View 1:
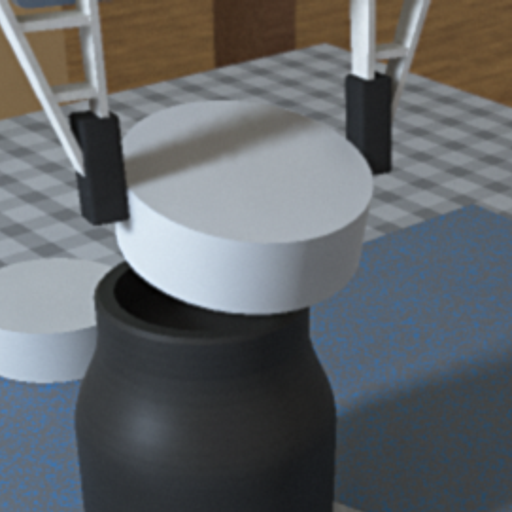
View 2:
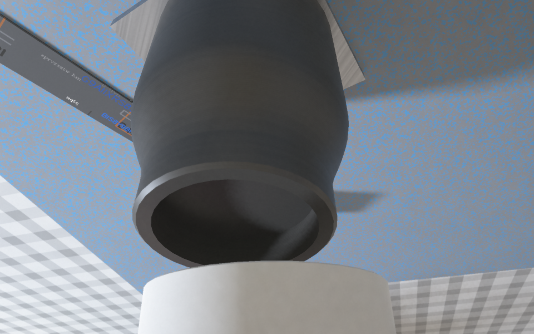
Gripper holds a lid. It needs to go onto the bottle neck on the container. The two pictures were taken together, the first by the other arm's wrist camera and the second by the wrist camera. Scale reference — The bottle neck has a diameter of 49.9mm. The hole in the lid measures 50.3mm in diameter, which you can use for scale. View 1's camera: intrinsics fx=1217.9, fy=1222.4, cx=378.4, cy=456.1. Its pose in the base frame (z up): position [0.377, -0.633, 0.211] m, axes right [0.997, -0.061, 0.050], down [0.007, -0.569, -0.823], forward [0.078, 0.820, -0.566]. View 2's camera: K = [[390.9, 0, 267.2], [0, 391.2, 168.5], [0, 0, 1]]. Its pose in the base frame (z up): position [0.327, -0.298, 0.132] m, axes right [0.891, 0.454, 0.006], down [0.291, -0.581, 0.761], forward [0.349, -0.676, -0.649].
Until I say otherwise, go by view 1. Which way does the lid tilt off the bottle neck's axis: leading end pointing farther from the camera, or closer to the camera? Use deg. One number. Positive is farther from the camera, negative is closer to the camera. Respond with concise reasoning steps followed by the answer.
If it were straight, the lid would be seen about 65° from end-on
It's seen about 55° from end-on
Its rear end leans 65 - 55 = 10° closer to the camera, so its leading end points farther from the camera
Final answer: 10
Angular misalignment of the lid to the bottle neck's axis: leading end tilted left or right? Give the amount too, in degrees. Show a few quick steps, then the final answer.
Leading end at (240, 237)
10 mm back along its center line: (244, 200)
If it were straight, that would be at (239, 195)
The difference has a component of 4.4 px right
At about 4.54 px/mm, that's 4.4 / 4.54 = 1.0 mm
Its rear end leans asin(1.0 / 10) = 6° that way, so its leading end points left
Final answer: 6 degrees left
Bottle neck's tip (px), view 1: (202, 288)
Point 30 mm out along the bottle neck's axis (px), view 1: (198, 164)
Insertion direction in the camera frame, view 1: [-0.05, 0.82, 0.57]
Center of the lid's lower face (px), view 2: (266, 291)
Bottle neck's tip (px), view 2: (235, 231)
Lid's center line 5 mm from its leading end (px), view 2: (266, 314)
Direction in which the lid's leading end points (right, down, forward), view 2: [-0.02, -0.88, 0.47]
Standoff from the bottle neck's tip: 13.4 mm
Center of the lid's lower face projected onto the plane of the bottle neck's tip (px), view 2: (266, 241)
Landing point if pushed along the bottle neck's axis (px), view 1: (241, 290)
